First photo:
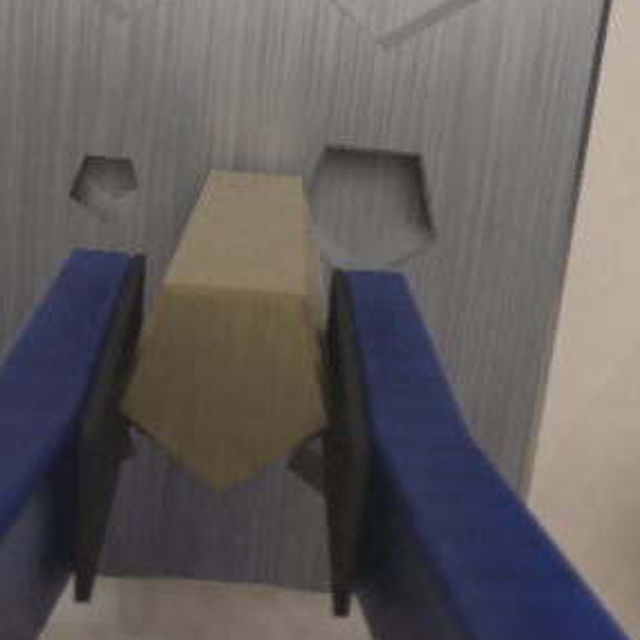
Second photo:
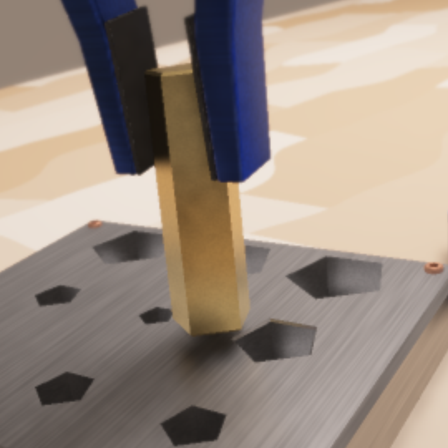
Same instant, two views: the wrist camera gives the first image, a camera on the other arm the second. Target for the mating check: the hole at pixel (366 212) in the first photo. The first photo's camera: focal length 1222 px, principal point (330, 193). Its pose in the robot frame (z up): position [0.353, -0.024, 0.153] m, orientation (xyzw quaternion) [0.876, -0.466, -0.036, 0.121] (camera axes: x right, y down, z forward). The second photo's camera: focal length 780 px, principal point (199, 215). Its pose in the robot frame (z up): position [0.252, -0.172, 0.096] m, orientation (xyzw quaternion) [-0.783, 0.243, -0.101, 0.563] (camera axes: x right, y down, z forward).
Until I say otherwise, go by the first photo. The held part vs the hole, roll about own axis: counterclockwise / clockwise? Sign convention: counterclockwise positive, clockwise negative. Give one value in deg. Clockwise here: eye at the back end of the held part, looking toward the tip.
+1
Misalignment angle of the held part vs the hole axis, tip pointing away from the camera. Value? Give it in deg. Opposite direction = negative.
+4
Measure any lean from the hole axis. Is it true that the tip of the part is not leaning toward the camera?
Yes
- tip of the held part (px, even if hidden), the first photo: (251, 233)
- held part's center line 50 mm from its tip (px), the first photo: (228, 373)
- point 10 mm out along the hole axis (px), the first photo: (373, 236)
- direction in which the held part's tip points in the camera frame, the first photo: [-0.03, -0.18, 0.98]
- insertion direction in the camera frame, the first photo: [-0.05, -0.25, 0.97]
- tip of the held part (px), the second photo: (213, 321)
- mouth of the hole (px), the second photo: (276, 339)
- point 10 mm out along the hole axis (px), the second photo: (272, 295)
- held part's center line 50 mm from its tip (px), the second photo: (187, 80)
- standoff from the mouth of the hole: 3 mm
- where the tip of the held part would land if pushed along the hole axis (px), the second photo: (214, 334)
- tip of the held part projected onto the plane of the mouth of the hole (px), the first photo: (252, 225)
